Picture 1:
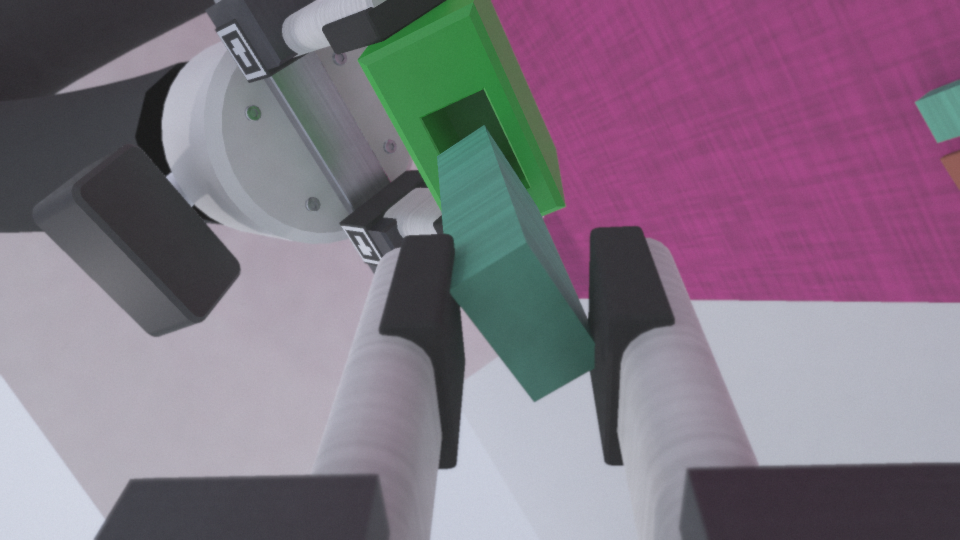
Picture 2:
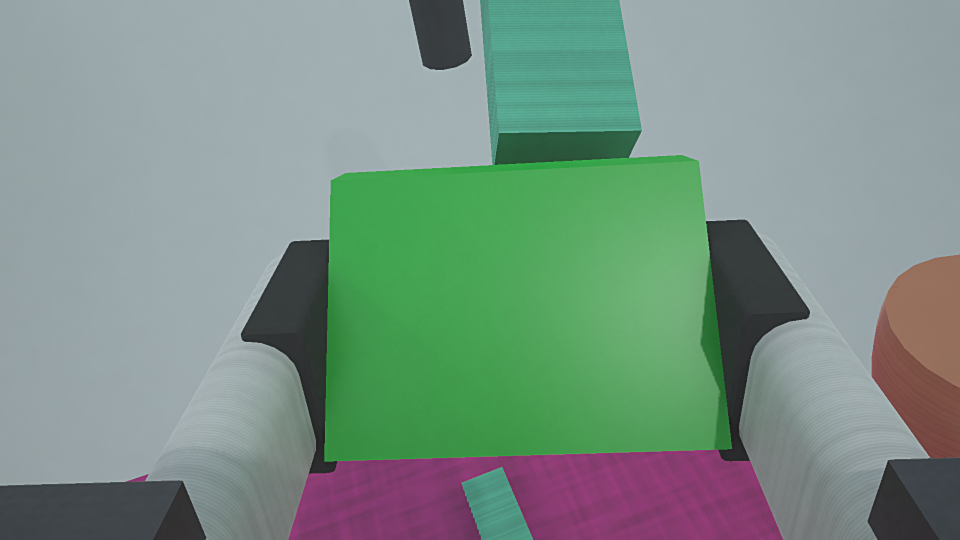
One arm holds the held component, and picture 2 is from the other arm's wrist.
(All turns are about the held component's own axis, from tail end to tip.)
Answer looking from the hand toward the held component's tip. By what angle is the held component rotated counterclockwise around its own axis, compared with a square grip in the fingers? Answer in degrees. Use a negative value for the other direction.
29
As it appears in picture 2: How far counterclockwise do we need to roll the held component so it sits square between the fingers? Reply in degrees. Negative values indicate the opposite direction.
29
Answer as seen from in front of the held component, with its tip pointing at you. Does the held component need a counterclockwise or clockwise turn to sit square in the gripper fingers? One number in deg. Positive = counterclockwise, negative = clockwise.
29
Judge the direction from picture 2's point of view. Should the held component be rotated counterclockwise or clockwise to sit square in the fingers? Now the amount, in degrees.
Counterclockwise, 29°
